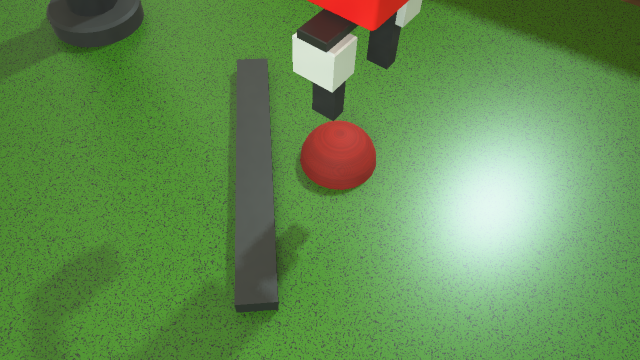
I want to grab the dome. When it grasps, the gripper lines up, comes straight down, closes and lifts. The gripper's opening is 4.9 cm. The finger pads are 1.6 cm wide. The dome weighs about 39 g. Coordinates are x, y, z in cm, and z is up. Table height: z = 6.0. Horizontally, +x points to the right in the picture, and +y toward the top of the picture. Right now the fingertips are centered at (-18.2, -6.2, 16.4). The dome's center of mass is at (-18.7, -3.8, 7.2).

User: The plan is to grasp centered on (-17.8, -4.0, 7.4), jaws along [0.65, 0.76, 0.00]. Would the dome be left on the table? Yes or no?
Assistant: Yes
